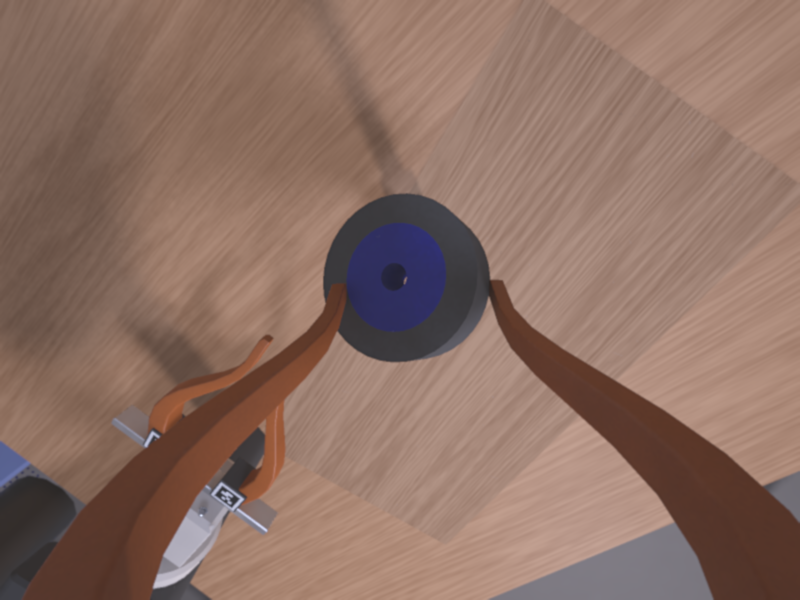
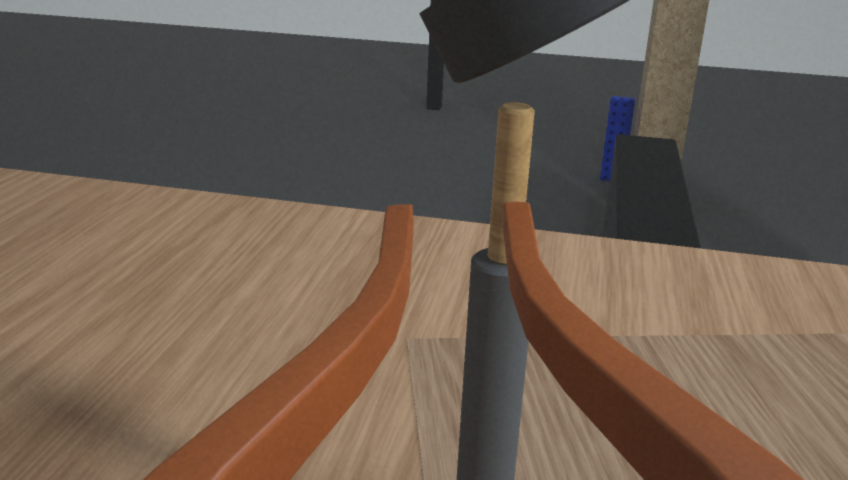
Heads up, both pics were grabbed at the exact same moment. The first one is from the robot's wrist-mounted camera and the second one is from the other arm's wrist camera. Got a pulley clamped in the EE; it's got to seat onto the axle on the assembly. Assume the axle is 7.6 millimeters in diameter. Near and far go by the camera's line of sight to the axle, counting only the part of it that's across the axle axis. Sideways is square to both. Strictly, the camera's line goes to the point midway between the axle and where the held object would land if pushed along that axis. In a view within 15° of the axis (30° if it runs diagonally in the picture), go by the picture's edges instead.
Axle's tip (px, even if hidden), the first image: (372, 289)
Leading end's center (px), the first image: (415, 283)
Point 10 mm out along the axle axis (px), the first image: (367, 299)
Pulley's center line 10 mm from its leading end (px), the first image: (403, 279)
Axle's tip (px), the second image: (516, 106)
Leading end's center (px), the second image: (556, 31)
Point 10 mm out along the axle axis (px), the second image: (520, 58)
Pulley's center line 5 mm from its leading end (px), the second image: (546, 10)
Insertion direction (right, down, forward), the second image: [-0.04, 0.91, 0.41]
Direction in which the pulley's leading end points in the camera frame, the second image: [0.46, 0.86, 0.21]
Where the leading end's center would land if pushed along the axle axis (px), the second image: (550, 88)
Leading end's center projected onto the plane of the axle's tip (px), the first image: (418, 271)
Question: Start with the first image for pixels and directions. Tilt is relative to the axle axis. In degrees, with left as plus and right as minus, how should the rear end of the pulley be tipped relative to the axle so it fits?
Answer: -26°
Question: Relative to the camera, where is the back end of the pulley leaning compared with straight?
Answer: Toward the camera
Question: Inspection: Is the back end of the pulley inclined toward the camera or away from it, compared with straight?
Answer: The back end is inclined 18° toward the camera.
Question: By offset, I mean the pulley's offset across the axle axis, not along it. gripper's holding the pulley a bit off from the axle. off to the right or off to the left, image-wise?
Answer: to the right
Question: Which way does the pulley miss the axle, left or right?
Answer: right
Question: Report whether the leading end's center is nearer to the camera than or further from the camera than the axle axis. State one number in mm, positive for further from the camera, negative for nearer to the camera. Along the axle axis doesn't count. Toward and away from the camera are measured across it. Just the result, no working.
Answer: -14.1
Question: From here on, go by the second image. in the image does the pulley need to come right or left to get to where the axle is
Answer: left
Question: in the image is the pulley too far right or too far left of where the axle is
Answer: too far right
